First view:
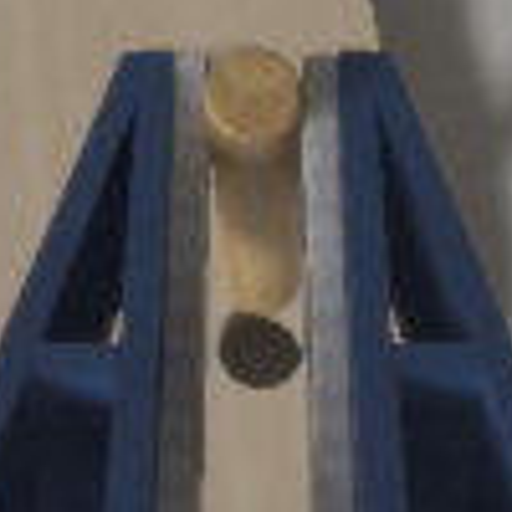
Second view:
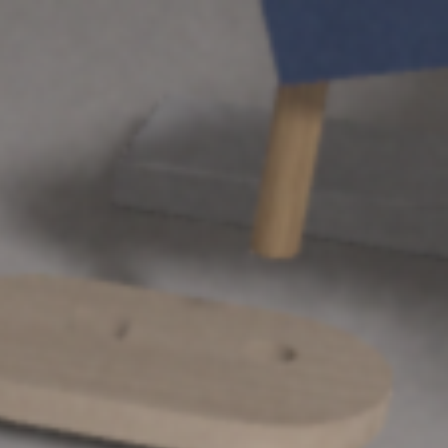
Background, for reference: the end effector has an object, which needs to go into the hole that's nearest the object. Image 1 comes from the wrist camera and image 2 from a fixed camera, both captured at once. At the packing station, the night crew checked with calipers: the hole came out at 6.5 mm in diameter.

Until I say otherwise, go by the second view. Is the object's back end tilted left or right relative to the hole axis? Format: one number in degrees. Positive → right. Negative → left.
-1
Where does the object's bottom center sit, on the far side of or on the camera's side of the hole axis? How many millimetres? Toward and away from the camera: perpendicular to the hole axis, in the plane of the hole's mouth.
0.4 mm to the far side
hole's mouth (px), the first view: (260, 345)
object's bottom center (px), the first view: (262, 275)
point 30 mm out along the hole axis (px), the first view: (268, 218)
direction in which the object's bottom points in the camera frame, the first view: [0.02, 0.51, 0.86]
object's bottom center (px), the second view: (273, 249)
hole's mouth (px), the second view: (268, 351)
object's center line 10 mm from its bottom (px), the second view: (289, 163)
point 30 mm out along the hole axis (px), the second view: (320, 90)
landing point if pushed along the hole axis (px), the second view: (254, 348)
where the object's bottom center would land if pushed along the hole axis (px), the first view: (259, 321)
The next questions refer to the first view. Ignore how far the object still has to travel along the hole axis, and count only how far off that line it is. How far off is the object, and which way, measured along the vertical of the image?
1.8 mm toward the top
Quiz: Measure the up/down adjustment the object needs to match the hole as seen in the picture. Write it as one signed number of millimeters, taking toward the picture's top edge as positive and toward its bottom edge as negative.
-1.8 mm
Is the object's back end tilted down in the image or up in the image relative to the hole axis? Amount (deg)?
0°
